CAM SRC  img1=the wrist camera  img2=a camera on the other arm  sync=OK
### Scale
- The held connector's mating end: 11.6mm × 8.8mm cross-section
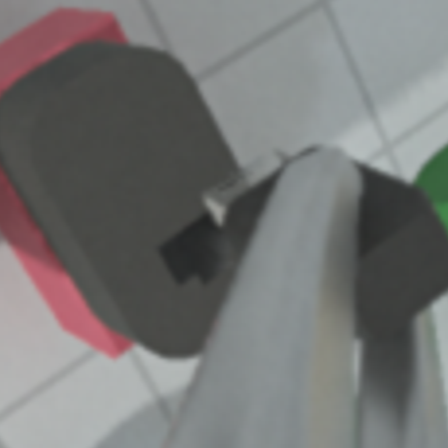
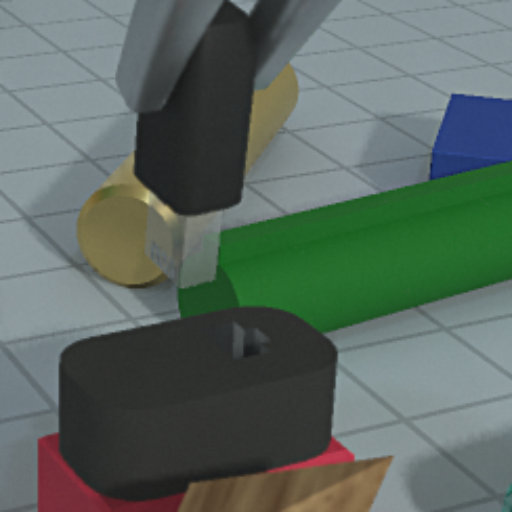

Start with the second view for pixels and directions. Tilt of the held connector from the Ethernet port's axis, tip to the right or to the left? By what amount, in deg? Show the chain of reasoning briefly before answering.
Tip at (179, 267)
30 mm back along its center line: (194, 104)
If it were straight, that would be at (185, 93)
The difference has a component of 9.5 px to the right
At about 6.44 px/mm, that's 9.5 / 6.44 = 1.5 mm
Its back end leans asin(1.5 / 30) = 3° that way, so its tip points to the left
=> Left, 3°
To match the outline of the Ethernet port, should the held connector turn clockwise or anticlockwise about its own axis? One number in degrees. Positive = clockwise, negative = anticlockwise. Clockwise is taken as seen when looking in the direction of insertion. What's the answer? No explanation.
3
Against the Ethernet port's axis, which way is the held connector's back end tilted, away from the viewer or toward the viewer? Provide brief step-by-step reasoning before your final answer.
If it were straight, the held connector would be seen about 65° from end-on
It's seen about 58° from end-on
Its back end leans 65 - 58 = 7° toward the viewer, so its tip points away from the viewer
=> Toward
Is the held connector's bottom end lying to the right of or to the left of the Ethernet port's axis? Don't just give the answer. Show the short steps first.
Tip at (179, 267), Ethernet port at (234, 340)
Gap along the axis ≈ 12.4 mm
Pushed straight in, it lands at (176, 335)
Its miss has a component of 57.5 px to the left
Scale that way ≈ 6.02 px/mm
Offset = 57.5 / 6.02 = 9.6 mm
=> Left
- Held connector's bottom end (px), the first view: (248, 190)
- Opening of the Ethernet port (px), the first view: (200, 244)
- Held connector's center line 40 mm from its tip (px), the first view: (378, 261)
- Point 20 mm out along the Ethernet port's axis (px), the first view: (268, 270)
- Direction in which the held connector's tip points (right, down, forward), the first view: [-0.45, -0.24, 0.86]
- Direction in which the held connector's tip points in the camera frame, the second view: [-0.07, 0.84, 0.53]
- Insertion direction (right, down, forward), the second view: [-0.03, 0.91, 0.41]
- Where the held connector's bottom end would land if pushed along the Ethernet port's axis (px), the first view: (206, 178)
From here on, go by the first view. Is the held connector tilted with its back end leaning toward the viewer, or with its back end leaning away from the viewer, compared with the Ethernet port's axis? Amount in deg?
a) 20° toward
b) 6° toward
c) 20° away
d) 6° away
b
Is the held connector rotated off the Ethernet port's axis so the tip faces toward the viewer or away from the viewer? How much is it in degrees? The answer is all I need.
Away, 6°
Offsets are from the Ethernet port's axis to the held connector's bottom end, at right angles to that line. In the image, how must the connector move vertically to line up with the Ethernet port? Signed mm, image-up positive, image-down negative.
-9.3 mm
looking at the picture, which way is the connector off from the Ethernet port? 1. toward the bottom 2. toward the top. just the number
2
